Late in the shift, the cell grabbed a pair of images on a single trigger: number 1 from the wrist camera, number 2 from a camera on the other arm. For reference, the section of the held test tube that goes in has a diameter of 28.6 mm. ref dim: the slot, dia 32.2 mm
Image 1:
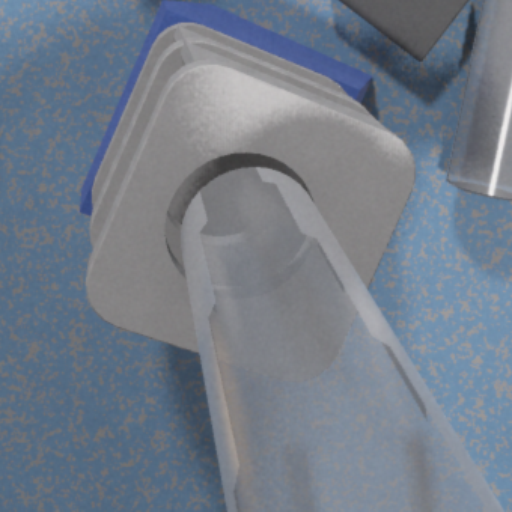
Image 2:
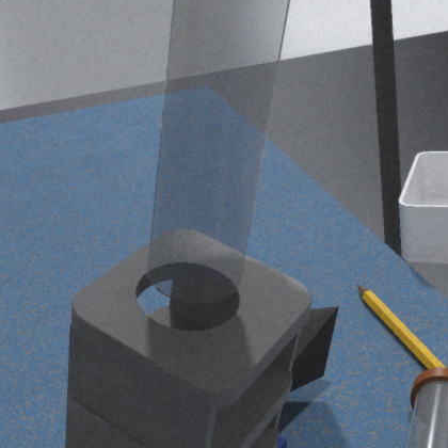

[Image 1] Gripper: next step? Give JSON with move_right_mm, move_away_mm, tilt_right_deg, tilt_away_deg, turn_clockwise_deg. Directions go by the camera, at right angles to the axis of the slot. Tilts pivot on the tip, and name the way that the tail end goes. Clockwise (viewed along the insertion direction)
{"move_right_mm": -1.1, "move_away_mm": 0.4, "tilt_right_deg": 0, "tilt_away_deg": 0, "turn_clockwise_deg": 0}
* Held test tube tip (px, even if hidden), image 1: (250, 233)
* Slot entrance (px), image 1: (242, 226)
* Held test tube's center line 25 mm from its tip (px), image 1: (267, 276)
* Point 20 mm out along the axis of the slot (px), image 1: (254, 258)
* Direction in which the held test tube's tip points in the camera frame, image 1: [-0.22, -0.16, 0.96]
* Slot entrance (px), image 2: (188, 294)
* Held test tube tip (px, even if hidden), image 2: (194, 275)
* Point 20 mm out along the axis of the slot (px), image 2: (195, 241)
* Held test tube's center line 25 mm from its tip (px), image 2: (203, 206)
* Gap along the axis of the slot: 7.1 mm
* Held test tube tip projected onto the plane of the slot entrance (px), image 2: (191, 293)
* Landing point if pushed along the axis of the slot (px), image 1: (246, 222)
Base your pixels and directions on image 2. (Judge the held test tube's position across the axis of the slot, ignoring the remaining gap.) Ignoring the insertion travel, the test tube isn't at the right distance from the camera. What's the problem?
It's too far from the camera.
